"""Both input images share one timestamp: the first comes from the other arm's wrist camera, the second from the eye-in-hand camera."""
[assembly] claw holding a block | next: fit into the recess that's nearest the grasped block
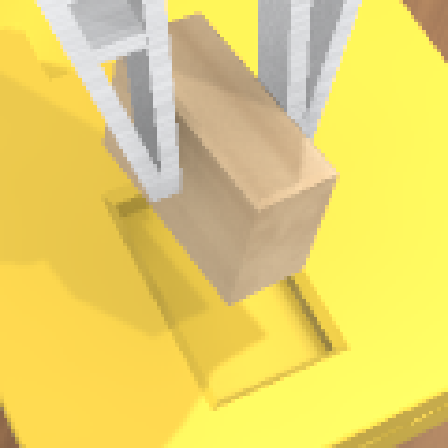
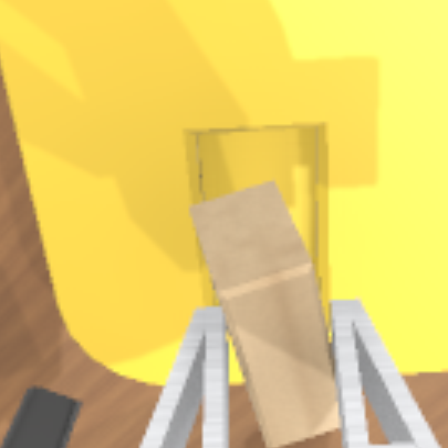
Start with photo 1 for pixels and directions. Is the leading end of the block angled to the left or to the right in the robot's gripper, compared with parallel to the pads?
left
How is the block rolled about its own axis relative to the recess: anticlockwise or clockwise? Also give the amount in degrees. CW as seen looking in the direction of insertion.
9° anticlockwise
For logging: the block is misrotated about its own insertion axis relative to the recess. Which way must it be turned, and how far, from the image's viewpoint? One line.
clockwise 9 degrees
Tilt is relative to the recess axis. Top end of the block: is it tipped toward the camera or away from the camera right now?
away
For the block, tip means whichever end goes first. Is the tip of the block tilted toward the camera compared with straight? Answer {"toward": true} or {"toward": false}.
{"toward": true}
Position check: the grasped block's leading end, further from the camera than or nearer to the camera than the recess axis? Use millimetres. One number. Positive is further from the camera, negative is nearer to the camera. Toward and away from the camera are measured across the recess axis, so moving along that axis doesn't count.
1.6
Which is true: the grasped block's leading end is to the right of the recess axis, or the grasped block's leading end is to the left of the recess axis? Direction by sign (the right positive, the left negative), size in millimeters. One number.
-2.2
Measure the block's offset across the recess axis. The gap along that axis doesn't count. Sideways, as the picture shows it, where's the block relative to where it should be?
Too far left
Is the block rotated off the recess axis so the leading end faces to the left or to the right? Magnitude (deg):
11° left
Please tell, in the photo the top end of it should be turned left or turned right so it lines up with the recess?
left
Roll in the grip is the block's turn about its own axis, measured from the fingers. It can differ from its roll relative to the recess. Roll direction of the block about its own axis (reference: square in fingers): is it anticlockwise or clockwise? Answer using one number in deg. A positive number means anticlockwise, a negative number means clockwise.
9
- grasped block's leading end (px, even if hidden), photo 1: [201, 209]
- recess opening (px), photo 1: [221, 269]
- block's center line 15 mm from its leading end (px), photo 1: [220, 134]
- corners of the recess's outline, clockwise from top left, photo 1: [113, 198], [224, 155], [334, 343], [217, 396]
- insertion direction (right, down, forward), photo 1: [-0.06, 0.55, 0.84]
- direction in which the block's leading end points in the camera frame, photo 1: [-0.25, 0.60, 0.76]
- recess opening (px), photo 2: [262, 237]
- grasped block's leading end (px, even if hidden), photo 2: [253, 274]
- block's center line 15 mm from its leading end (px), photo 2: [279, 338]
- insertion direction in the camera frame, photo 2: [-0.03, -0.68, 0.73]
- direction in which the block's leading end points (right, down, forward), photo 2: [-0.23, -0.67, 0.71]
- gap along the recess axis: 12.6 mm
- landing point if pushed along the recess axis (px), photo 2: [252, 225]
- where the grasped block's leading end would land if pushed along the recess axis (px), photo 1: [204, 260]
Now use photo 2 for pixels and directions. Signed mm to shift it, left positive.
-1.5 mm
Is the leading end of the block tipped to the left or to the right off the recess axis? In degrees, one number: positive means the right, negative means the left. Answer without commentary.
-12
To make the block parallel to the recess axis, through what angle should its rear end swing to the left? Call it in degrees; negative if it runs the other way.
12
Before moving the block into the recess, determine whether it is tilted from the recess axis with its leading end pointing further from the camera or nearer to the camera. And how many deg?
0°
